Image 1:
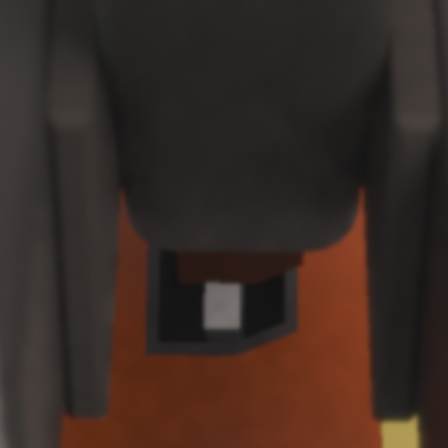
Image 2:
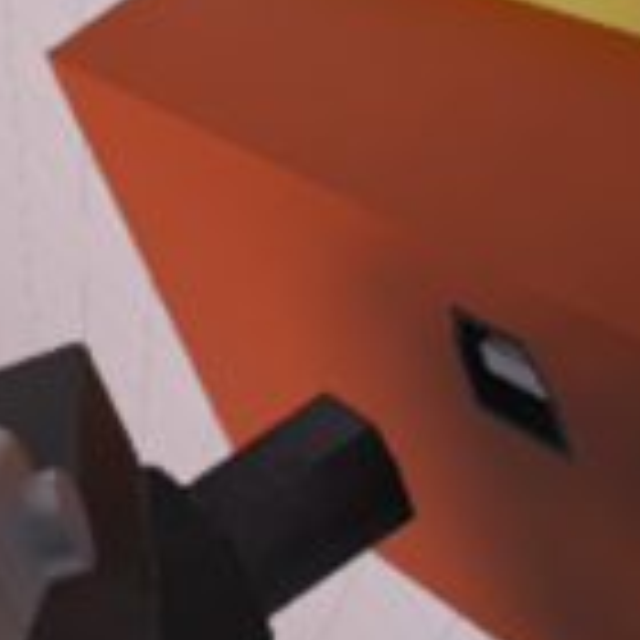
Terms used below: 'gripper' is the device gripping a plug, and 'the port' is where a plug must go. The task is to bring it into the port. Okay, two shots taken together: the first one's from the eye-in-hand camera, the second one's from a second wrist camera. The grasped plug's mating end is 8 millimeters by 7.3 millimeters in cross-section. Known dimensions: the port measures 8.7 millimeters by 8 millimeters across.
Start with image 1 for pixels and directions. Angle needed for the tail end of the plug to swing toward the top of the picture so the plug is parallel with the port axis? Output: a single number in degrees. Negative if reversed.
-1
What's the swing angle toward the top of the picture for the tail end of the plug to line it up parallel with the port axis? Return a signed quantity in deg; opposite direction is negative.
-1
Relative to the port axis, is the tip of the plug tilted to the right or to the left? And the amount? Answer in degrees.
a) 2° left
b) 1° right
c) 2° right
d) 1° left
a
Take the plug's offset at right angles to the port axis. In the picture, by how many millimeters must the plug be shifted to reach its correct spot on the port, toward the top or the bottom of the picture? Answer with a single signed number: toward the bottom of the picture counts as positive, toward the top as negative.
+1 mm
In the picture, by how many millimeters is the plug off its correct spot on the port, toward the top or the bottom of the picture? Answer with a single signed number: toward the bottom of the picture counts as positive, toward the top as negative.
-1 mm
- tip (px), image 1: (241, 220)
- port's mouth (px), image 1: (222, 275)
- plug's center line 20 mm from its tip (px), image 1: (242, 112)
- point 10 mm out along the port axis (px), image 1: (216, 235)
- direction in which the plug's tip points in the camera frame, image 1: [0.01, 0.33, 0.94]
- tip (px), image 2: (367, 448)
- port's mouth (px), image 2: (505, 379)
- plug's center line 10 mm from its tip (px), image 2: (239, 535)
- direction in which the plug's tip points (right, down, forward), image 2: [0.82, -0.56, 0.09]
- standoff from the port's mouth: 10 mm
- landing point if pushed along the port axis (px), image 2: (490, 357)
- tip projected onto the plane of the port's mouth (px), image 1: (245, 261)
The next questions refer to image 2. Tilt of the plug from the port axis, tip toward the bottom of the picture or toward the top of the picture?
down
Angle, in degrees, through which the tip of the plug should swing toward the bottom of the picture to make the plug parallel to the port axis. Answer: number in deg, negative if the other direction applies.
-2
